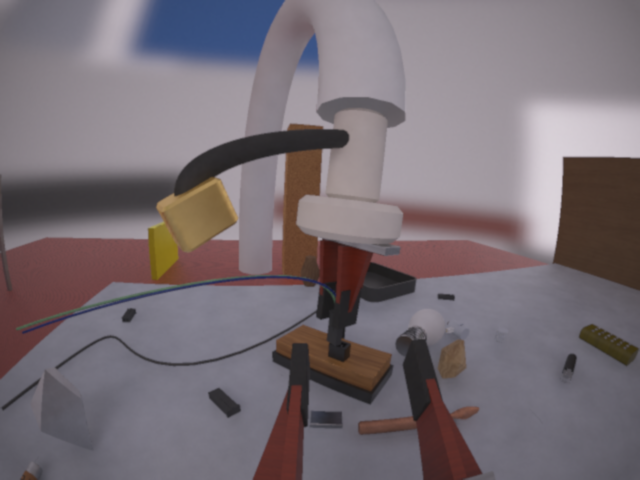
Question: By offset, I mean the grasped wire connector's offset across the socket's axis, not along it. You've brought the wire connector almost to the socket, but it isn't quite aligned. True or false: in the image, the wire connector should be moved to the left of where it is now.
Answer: False

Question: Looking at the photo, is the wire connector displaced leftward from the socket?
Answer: Yes
